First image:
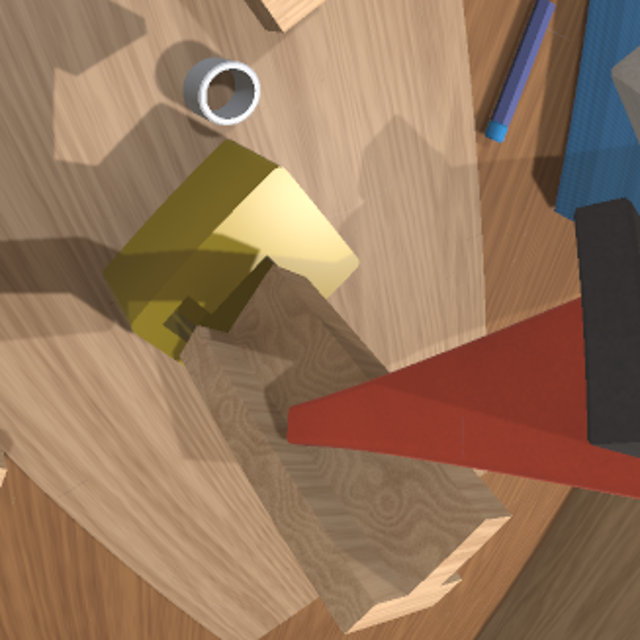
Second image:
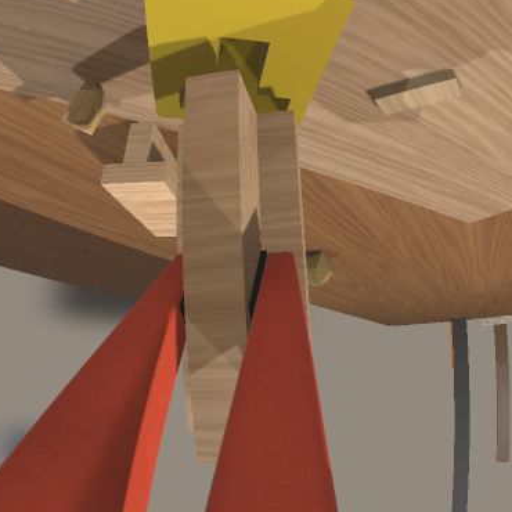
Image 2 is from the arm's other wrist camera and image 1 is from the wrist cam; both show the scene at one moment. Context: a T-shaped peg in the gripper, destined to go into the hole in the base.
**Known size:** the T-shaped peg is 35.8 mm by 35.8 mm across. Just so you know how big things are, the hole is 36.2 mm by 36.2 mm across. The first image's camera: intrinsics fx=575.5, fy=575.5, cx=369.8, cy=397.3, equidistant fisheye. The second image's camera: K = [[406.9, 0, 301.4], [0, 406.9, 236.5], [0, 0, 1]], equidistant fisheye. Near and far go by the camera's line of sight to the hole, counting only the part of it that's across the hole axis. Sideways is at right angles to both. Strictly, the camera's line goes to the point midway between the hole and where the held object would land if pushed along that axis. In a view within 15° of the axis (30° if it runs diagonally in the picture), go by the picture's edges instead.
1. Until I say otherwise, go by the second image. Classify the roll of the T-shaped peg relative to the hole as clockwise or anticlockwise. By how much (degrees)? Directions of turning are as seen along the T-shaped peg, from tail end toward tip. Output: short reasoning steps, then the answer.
Across its tip, its midline runs from [170, 114] to [291, 98]
Matched to the hole, that would run from [166, 105] to [290, 108]
So it's rolled about 18° anticlockwise
Answer: 18° anticlockwise
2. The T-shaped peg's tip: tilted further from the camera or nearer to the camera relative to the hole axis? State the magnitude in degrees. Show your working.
Tip at [228, 106]
50 mm back along its center line: [233, 283]
If it were straight, that would be at [215, 280]
The difference has a component of 4.0 px further from the camera
At about 0.74 px/mm, that's 4.0 / 0.74 = 5.4 mm
Its tail end leans asin(5.4 / 50) = 6° that way, so its tip points nearer to the camera
Answer: 6° nearer
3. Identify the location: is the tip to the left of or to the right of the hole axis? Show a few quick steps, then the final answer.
Tip at [228, 106], hole at [237, 79]
Gap along the axis ≈ 11.6 mm
Pushed straight in, it lands at [232, 75]
Its miss has a component of 5.6 px to the left
Scale that way ≈ 3.29 px/mm
Offset = 5.6 / 3.29 = 1.7 mm
Answer: Left
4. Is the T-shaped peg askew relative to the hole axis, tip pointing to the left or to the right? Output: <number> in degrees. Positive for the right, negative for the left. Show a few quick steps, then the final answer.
Tip at [228, 106]
50 mm back along its center line: [233, 283]
If it were straight, that would be at [215, 280]
The difference has a component of 17.7 px to the right
At about 4.01 px/mm, that's 17.7 / 4.01 = 4.4 mm
Its tail end leans asin(4.4 / 50) = 5° that way, so its tip points to the left
Answer: -5
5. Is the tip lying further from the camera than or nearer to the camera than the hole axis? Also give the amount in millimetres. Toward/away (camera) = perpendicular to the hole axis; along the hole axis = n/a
2.0 mm nearer
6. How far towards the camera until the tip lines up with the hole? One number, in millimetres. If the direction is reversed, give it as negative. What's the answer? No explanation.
-2.0
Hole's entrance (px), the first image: [239, 309]
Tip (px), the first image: [257, 319]
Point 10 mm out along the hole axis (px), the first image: [253, 324]
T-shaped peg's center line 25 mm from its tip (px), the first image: [296, 374]
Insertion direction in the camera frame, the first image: [-0.58, -0.56, 0.59]
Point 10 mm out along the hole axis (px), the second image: [234, 106]
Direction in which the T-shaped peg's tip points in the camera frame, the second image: [-0.07, -0.98, 0.17]
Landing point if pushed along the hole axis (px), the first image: [240, 302]
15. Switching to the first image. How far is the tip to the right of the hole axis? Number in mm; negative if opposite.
1.8
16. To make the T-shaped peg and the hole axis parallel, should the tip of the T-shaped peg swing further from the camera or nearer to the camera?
Further
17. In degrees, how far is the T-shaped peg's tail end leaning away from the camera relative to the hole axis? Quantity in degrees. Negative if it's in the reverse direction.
6
